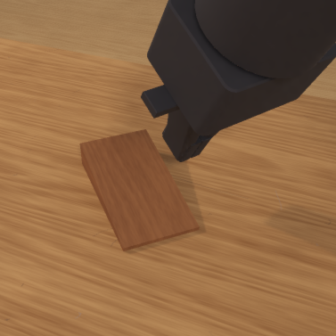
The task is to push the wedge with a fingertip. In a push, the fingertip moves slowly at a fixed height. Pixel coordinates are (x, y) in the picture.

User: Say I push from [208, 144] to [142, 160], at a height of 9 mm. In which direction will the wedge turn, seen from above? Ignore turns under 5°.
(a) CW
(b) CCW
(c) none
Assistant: b
